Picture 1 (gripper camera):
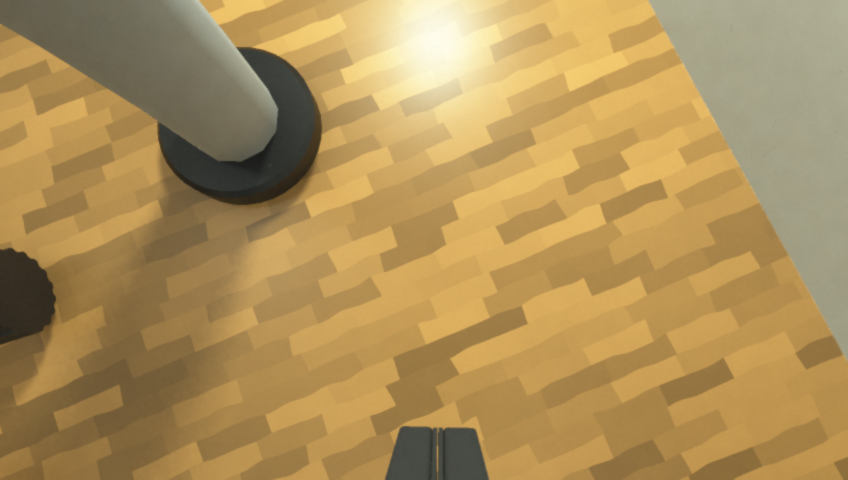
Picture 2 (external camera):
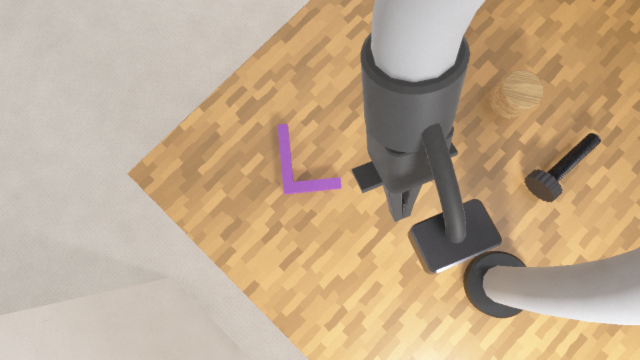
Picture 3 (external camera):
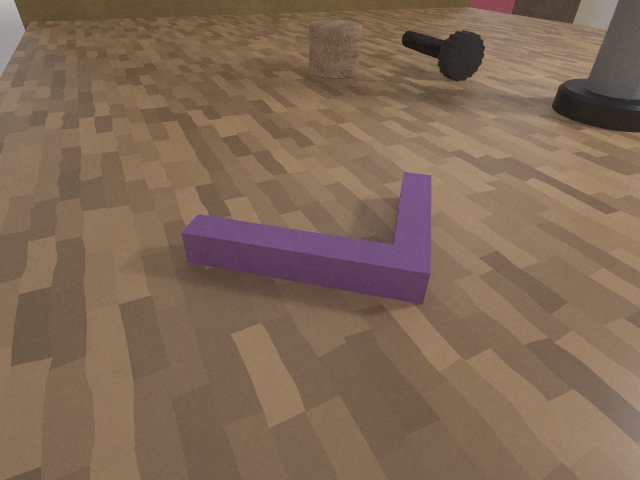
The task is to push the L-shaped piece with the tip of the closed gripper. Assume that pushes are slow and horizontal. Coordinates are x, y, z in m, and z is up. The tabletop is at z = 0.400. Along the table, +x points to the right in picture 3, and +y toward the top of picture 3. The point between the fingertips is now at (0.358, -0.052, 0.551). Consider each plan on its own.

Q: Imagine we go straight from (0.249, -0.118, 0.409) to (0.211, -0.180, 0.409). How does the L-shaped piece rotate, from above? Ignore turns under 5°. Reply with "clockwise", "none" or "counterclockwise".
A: counterclockwise

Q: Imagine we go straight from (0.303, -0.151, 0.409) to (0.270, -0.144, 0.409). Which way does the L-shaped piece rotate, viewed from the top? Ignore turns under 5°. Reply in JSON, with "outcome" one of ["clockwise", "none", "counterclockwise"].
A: {"outcome": "none"}

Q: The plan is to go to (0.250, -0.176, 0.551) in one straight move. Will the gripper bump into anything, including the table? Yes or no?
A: No

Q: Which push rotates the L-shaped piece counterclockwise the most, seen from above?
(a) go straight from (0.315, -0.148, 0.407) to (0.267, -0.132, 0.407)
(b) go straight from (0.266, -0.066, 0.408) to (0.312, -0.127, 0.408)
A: (a)
